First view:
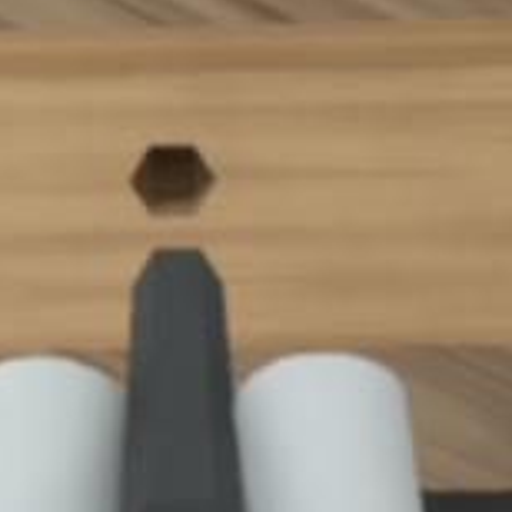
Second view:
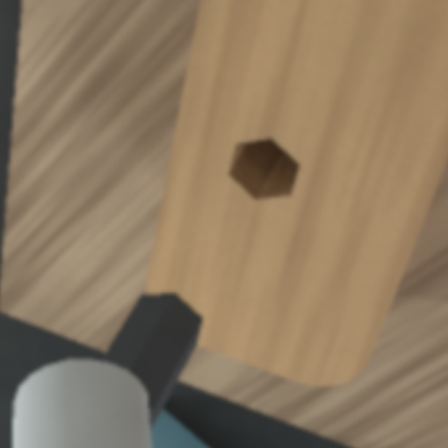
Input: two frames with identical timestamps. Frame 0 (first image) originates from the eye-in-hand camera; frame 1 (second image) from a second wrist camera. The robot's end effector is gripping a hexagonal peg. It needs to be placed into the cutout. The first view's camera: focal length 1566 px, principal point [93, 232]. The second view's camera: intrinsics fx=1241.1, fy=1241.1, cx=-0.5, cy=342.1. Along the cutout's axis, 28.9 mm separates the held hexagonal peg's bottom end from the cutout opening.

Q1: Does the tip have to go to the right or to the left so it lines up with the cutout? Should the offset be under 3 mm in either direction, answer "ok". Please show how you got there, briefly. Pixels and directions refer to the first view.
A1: Tip at [177, 284], cutout at [172, 181]
Gap along the axis ≈ 28.9 mm
Pushed straight in, it lands at [175, 174]
Its miss has a component of 3.4 px to the right
Scale that way ≈ 9.96 px/mm
Offset = 3.4 / 9.96 = 0.3 mm
So: ok

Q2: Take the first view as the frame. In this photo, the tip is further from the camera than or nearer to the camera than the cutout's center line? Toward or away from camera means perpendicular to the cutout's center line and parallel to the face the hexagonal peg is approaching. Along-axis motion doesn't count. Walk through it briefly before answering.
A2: The first view: tip at [177, 284], cutout at [172, 181]
The second view: tip at [168, 320], cutout at [263, 169]
Let g be the gap along the axis, d the offset away from the first view's camera, and s the offset to the right in the first view
s ≈ 0.3 mm
In the first view it looks 8.6 mm out along the axis: 0.32 g + 0.95 d = 8.6
In the second view it looks 17.2 mm out along the axis: 0.6 g - 0.17 d - 0.78 s = 17.2
Solving: g = 28.9 mm, d = -0.7 mm
So: nearer

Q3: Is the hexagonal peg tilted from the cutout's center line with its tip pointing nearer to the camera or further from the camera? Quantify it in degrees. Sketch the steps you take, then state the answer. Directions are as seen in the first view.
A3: Tip at [177, 284]
30 mm back along its center line: [181, 462]
If it were straight, that would be at [181, 462]
The difference has a component of 0.0 px further from the camera
At about 13.52 px/mm, that's 0.0 / 13.52 = 0.0 mm
Its rear end leans asin(0.0 / 30) = 0° that way
So: 0°
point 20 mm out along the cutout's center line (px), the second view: [204, 272]
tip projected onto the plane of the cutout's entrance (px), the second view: [258, 165]

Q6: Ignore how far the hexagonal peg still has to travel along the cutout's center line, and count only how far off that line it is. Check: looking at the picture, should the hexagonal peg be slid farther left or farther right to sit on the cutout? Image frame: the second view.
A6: Farther right

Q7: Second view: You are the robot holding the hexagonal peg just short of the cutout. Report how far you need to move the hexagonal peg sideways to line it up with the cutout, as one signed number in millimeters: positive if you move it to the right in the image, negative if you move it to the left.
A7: +0.8 mm
